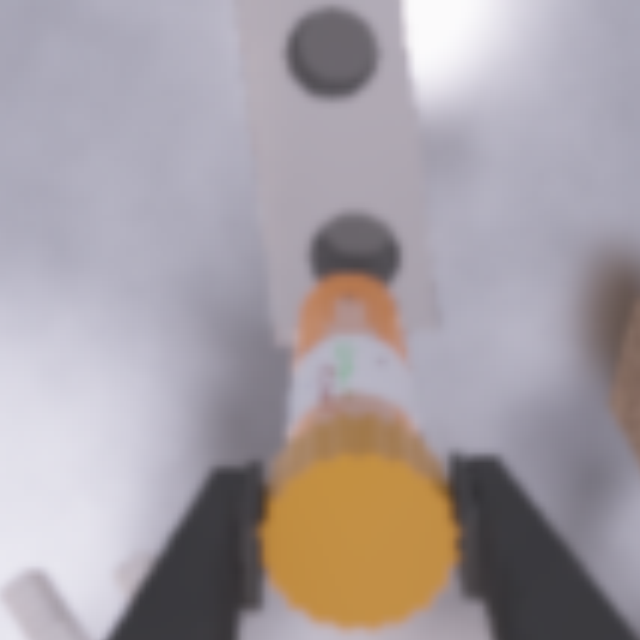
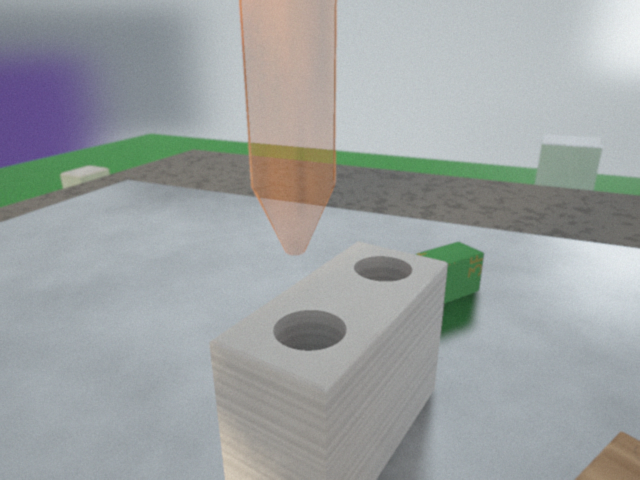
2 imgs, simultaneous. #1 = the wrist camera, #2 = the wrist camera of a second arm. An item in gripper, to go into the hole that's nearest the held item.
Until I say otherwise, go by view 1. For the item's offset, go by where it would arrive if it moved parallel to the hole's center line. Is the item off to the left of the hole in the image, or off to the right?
It's off to the left.
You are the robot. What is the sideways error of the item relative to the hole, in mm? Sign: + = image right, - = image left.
-0.9 mm
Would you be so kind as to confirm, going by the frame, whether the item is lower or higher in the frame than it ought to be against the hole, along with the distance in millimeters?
Lower, 3.8 mm
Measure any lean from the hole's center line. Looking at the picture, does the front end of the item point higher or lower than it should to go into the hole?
higher
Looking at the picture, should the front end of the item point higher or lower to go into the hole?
lower
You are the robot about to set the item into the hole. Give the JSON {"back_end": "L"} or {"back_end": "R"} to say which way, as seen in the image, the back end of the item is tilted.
{"back_end": "R"}
